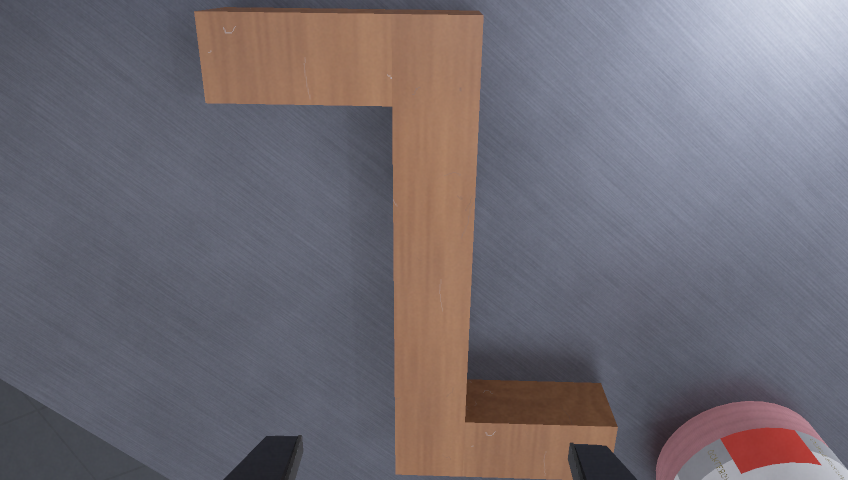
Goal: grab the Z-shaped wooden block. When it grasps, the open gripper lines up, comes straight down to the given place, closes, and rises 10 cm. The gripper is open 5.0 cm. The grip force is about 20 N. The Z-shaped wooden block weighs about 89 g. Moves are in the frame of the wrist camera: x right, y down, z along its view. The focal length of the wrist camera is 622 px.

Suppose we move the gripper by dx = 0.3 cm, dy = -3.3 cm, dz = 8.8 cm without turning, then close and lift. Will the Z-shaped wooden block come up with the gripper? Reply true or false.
true

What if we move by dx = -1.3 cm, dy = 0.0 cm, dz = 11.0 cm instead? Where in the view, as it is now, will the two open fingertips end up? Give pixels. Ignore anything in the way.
(325, 345) and (462, 348)

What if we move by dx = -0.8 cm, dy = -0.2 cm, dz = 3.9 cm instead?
(302, 385) and (501, 390)
